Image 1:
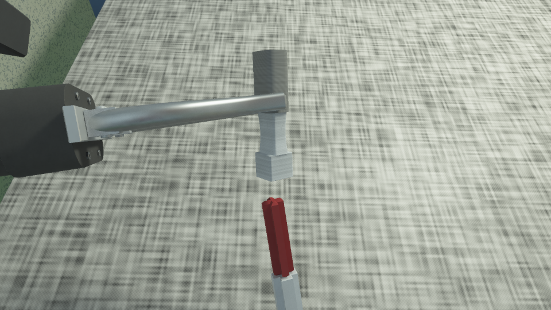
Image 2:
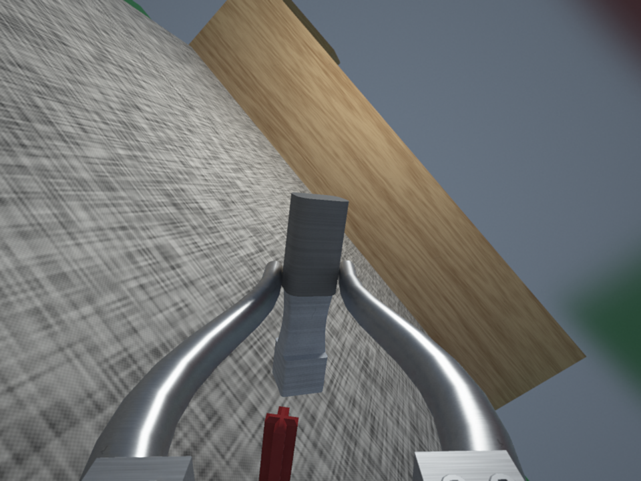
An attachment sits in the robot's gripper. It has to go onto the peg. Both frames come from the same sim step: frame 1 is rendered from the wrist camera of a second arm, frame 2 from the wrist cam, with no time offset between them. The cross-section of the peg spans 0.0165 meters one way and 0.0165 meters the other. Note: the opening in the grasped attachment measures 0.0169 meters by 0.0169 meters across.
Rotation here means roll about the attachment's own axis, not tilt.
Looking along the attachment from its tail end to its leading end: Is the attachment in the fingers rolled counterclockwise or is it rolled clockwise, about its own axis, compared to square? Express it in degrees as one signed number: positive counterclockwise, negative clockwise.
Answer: 19
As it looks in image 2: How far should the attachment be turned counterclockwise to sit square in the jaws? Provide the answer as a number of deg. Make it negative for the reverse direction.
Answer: -19
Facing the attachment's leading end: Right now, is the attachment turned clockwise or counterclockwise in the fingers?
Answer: Clockwise
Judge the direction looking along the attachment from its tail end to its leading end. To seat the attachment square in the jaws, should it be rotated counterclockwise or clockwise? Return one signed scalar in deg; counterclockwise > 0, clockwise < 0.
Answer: -19
